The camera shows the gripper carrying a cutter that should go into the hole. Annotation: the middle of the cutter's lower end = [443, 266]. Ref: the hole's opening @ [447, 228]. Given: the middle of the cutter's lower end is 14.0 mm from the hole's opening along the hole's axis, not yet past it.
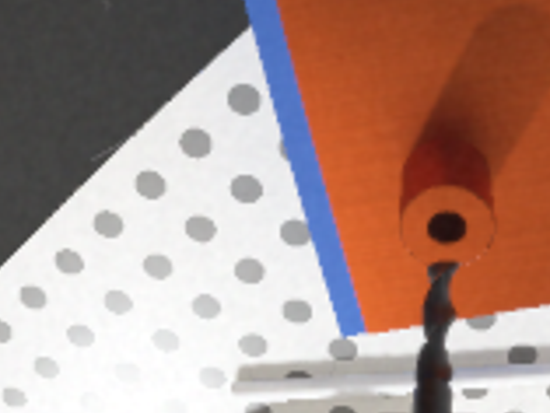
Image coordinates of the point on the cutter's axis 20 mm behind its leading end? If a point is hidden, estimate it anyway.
[438, 332]

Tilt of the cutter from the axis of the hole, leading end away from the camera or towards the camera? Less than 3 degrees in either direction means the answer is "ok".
ok

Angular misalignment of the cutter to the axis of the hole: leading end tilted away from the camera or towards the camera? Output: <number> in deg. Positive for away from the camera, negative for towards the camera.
0

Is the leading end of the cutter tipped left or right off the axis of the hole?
right

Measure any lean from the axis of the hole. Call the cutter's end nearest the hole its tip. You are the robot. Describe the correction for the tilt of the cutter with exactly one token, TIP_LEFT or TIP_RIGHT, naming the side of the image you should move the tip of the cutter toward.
TIP_LEFT
